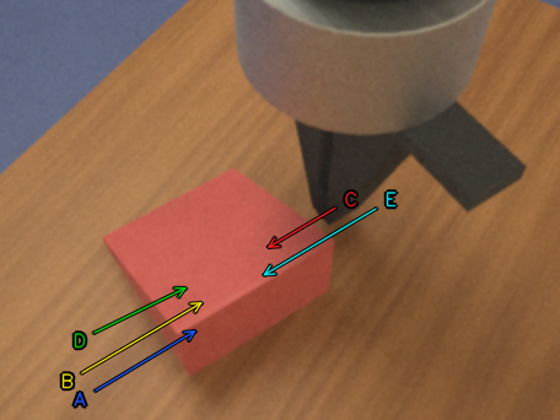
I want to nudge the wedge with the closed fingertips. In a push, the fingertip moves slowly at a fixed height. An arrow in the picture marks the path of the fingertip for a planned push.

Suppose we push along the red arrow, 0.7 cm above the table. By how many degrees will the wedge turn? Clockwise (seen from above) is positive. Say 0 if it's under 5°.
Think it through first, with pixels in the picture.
The push goes from (335, 207) to (268, 247).
In the picture, it goes mostly left.
The center of mass is at (224, 267). Projected to the push's height, it's at (225, 273).
The push's line passes through the center of mass.
Pushing left, through the center of mass, slides it with almost no turn.
Answer: 0
